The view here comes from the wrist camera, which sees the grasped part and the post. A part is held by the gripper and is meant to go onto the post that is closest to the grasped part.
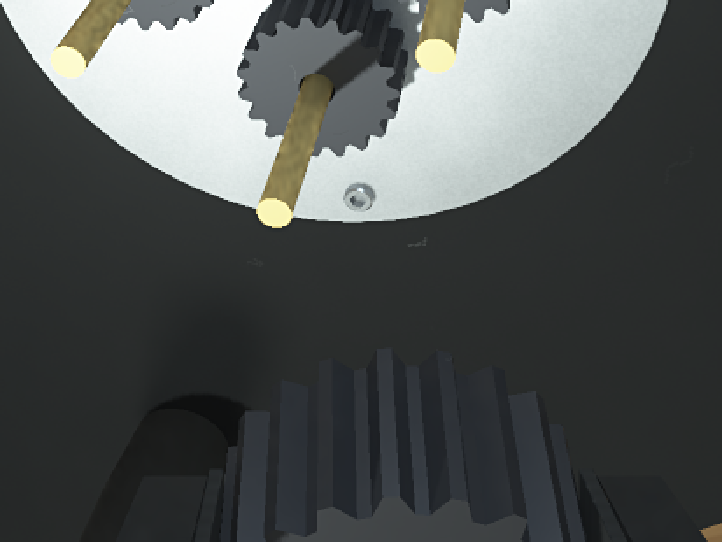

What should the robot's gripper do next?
Swing the part's rear end 11° to the left, pivoting on its leading end. Shift the part 0.0042 m to the left and 0.0022 m away from the viewer. Then push it straight on.

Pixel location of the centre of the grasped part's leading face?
(397, 469)

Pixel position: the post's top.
(435, 56)

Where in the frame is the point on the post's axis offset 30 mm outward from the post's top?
(413, 171)

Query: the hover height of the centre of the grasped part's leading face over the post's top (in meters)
0.0798

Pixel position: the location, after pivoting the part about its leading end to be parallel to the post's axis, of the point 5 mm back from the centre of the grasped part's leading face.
(390, 512)

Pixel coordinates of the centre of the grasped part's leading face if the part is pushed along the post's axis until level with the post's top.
(463, 49)
